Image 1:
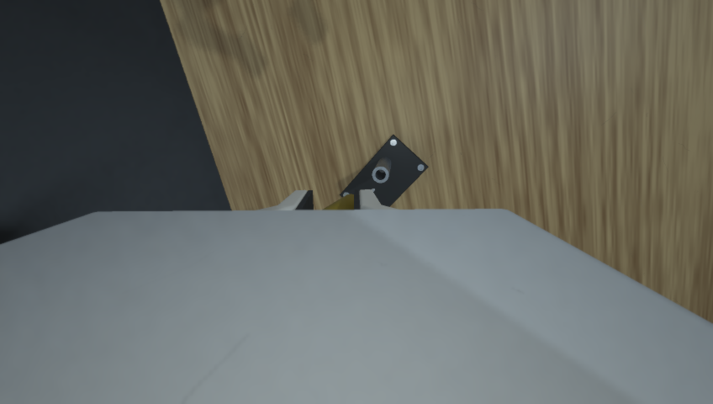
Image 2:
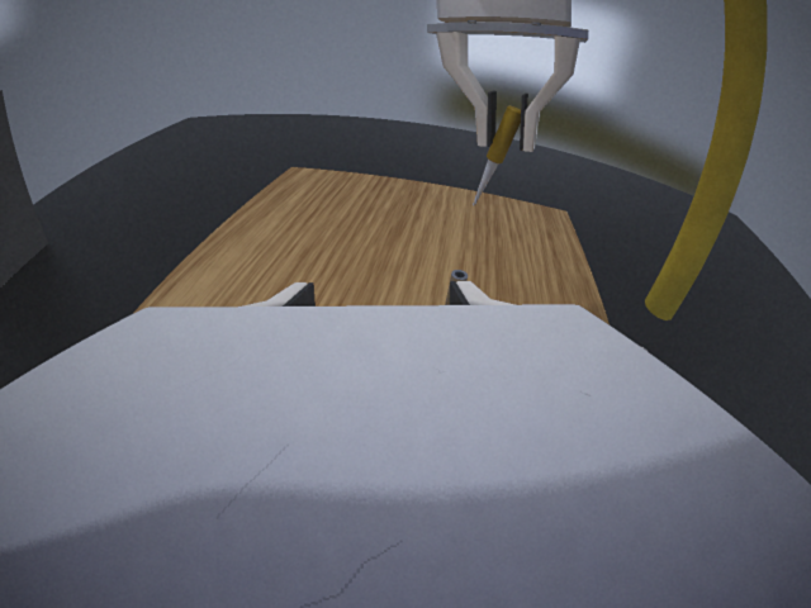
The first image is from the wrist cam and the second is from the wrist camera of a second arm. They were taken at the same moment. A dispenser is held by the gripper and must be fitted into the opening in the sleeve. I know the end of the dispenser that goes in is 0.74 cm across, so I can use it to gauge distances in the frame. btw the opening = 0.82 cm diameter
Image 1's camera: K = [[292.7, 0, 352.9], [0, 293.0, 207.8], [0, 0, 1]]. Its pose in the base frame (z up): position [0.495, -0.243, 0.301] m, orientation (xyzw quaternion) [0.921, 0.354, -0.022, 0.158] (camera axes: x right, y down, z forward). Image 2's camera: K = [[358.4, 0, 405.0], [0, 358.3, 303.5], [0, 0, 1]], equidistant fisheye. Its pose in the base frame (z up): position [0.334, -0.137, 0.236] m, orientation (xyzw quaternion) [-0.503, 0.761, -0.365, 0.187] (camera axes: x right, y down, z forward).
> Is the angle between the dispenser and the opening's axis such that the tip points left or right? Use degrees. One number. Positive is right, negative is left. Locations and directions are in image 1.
+12

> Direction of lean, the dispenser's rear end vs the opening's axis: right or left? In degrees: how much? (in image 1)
Left, 12°

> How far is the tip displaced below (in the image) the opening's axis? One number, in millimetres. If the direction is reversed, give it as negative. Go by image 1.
-1.7
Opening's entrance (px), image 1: [380, 174]
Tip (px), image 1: [373, 189]
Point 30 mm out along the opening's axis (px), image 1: [377, 182]
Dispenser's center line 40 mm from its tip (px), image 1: [348, 207]
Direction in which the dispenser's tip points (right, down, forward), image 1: [0.35, -0.26, 0.90]
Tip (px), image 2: [473, 205]
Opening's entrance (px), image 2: [459, 274]
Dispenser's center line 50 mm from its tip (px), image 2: [502, 140]
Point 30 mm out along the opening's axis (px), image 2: [466, 241]
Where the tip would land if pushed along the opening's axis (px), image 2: [459, 275]
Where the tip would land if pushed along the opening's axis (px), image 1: [380, 172]

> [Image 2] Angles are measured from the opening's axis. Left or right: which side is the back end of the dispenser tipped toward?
Right

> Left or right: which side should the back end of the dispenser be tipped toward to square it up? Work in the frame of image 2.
Left

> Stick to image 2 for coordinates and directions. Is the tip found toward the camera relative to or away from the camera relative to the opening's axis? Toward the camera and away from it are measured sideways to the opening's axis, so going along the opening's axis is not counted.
Toward
